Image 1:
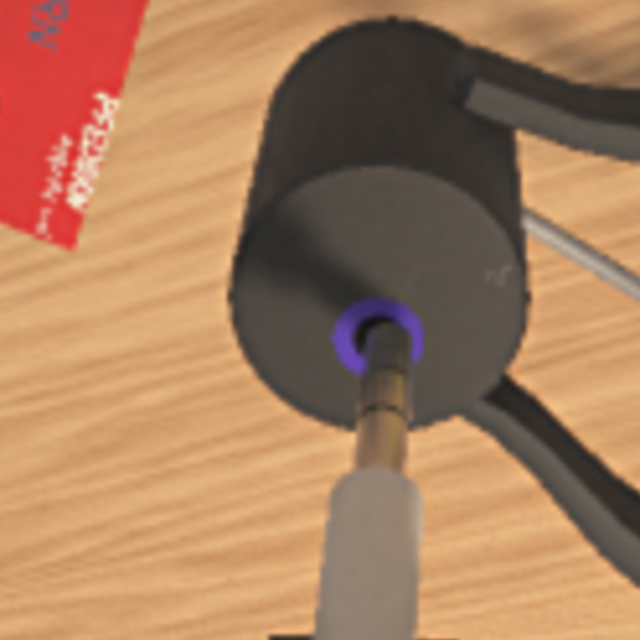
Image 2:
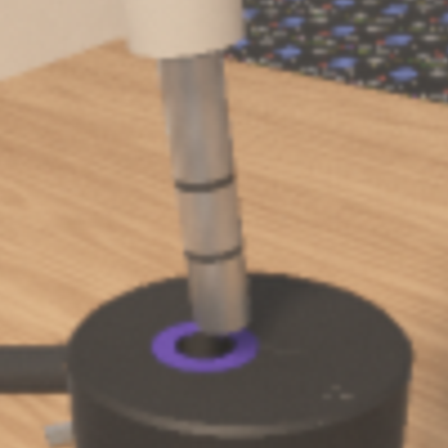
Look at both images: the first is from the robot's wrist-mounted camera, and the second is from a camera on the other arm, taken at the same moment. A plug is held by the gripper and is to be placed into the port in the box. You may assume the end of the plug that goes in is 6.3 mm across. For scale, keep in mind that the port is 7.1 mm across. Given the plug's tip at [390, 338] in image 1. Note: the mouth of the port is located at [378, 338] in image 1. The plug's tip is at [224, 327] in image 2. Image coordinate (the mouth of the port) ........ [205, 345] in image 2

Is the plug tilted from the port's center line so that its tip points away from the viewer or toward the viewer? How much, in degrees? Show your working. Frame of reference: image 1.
If it were straight, the plug would be seen about 31° from end-on
It's seen about 38° from end-on
Its back end leans 38 - 31 = 7° away from the viewer, so its tip points toward the viewer
Answer: 7° toward

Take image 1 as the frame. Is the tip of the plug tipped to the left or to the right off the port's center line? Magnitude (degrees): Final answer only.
1° right

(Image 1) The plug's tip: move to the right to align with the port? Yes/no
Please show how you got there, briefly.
Tip at [390, 338], port at [378, 338]
Gap along the axis ≈ 2.7 mm
Pushed straight in, it lands at [390, 327]
Its miss has a component of 11.5 px to the right
Scale that way ≈ 7.55 px/mm
Offset = 11.5 / 7.55 = 1.5 mm
Answer: No
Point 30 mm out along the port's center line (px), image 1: [369, 477]
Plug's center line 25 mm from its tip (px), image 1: [378, 472]
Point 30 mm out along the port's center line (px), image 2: [201, 64]
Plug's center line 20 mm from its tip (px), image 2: [200, 146]
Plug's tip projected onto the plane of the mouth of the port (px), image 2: [224, 349]

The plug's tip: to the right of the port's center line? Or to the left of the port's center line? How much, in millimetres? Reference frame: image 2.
2.1 mm right

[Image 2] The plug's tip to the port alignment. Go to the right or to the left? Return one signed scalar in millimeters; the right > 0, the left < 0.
-2.1
